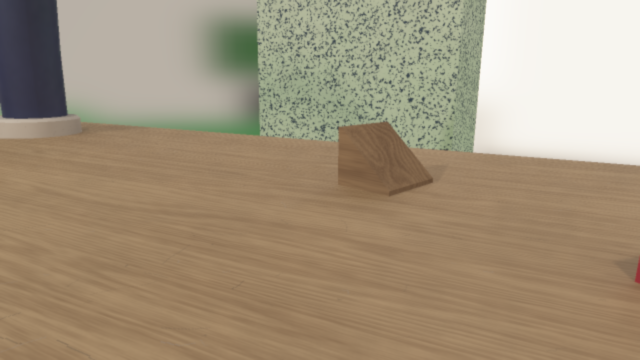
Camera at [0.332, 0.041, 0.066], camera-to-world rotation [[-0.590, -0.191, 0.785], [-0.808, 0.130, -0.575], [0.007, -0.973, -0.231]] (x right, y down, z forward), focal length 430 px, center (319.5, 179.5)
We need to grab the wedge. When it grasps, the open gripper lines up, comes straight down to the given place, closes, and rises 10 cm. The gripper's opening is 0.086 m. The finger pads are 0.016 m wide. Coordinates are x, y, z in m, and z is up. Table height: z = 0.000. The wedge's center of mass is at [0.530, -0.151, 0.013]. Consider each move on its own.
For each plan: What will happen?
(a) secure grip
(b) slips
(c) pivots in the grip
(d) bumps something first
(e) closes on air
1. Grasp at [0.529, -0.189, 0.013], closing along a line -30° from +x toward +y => b
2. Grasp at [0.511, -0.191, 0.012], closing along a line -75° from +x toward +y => e
